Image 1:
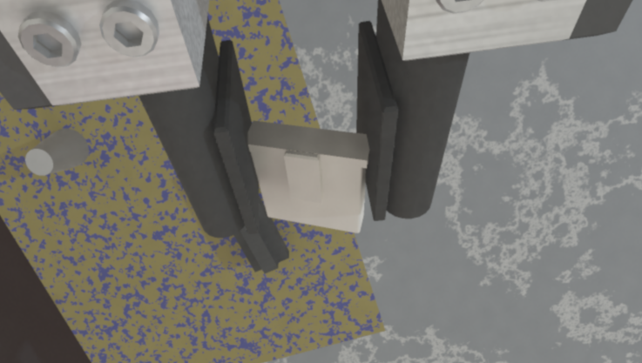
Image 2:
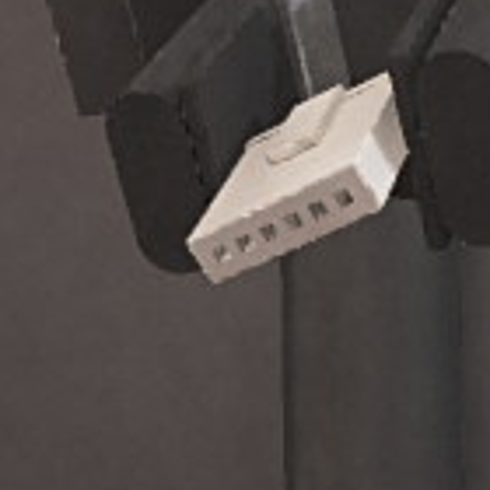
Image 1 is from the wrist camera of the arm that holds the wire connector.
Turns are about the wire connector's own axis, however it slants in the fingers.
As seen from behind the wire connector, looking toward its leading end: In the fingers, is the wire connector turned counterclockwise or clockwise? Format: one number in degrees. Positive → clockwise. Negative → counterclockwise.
+19

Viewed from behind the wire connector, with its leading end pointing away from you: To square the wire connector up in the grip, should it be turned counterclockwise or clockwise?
counterclockwise

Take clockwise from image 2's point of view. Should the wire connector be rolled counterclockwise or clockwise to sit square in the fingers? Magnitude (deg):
19 deg clockwise
